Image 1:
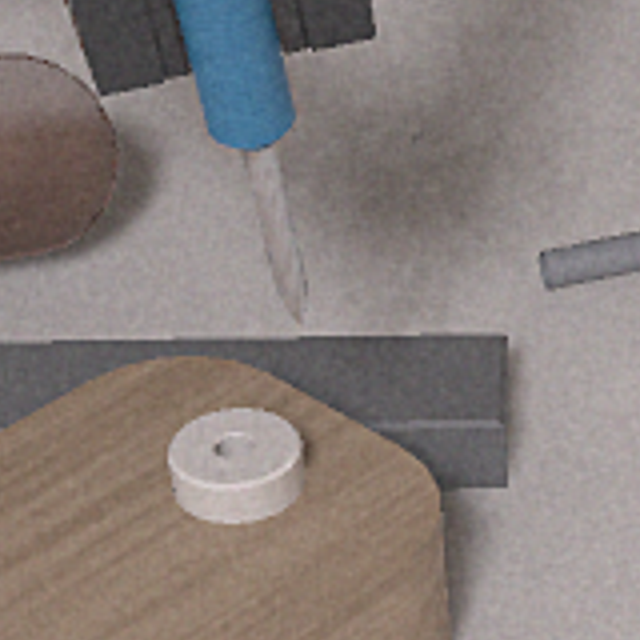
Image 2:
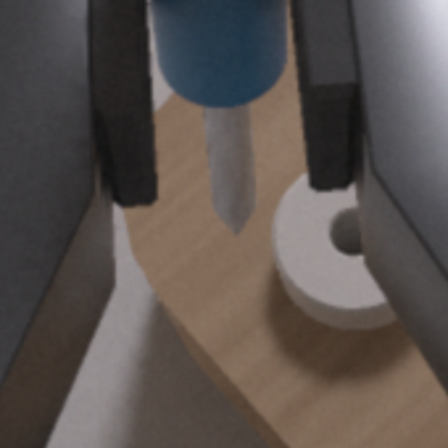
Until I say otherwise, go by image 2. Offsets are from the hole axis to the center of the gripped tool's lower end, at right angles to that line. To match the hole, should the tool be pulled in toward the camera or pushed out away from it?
Pushed out
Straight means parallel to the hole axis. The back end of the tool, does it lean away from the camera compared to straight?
Yes
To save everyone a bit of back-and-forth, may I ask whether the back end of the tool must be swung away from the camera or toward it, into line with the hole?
Toward
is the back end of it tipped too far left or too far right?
right
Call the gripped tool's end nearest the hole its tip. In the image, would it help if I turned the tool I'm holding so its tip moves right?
Yes
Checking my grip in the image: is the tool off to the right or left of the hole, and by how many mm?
Left, 8 mm
